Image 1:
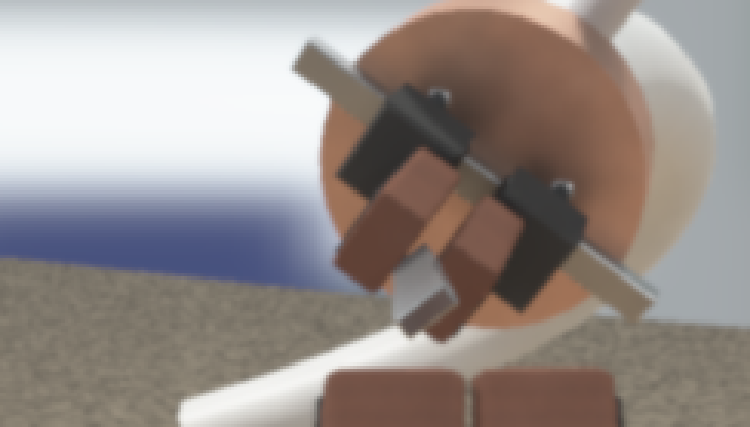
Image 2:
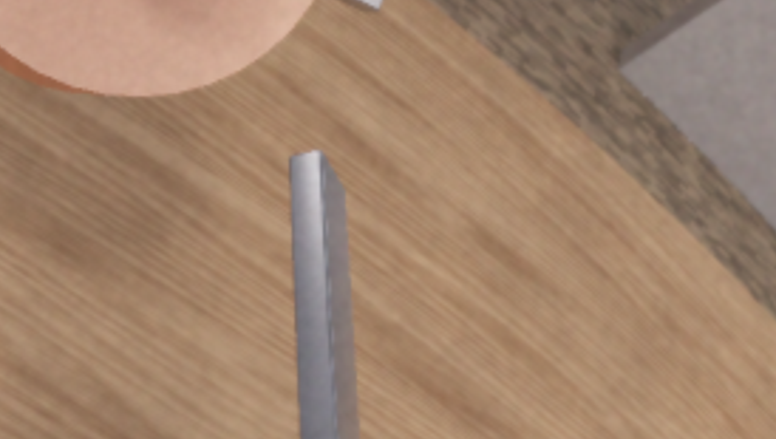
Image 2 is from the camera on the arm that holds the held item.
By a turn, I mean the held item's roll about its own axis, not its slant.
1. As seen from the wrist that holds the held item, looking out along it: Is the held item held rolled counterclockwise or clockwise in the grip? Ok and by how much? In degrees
counterclockwise, 16 degrees
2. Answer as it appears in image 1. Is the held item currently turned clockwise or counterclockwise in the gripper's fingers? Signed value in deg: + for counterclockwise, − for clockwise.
-16
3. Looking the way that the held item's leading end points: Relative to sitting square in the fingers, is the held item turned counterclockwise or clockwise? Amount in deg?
counterclockwise, 16 degrees
